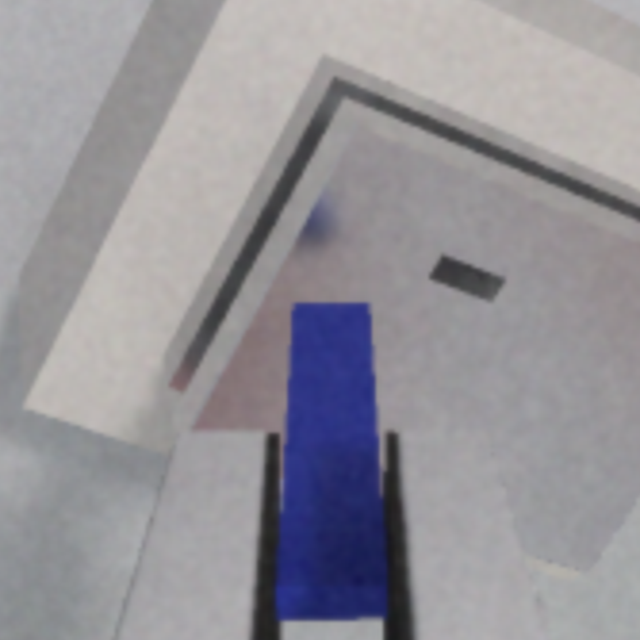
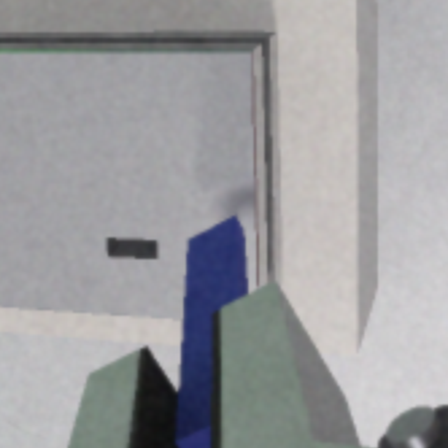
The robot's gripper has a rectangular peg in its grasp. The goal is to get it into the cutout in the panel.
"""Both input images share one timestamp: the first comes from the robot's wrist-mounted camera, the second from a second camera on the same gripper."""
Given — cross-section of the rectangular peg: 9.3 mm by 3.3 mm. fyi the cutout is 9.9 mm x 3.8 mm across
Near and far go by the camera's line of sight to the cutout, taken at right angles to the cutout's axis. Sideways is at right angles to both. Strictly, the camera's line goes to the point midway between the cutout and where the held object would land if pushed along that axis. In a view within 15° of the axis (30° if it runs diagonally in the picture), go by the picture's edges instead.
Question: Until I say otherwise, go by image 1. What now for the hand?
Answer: Swing the rectangular peg's back end 6 degrees right and 12 degrees to the far side, pivoting on its tip. Roll it 27 degrees clockwise, as seen from its back end. Move the rectangular peg 17.4 mm right and 9.7 mm to the far side. Then push it straight in.
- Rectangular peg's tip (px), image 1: (331, 316)
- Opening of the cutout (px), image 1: (467, 278)
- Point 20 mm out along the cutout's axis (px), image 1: (509, 359)
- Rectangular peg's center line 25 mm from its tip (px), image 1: (331, 401)
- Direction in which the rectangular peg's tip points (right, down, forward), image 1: [0.00, -0.27, 0.96]
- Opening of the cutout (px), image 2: (132, 248)
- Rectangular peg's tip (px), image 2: (216, 235)
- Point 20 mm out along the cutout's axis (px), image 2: (97, 285)
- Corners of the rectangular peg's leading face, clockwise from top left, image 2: (187, 239), (235, 214), (244, 230), (197, 255)
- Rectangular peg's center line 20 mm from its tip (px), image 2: (216, 281)
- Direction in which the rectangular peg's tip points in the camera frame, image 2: [0.00, -0.27, 0.96]
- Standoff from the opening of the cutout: 10.5 mm
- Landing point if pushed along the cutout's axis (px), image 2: (229, 217)
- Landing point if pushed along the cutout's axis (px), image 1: (316, 274)
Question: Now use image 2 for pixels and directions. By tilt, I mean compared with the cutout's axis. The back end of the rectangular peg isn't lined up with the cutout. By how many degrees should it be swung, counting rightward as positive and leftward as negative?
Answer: -13°
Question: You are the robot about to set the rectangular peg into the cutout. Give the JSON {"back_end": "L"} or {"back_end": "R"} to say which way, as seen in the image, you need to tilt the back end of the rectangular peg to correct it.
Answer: {"back_end": "L"}
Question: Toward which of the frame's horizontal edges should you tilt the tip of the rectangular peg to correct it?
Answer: Toward the bottom edge
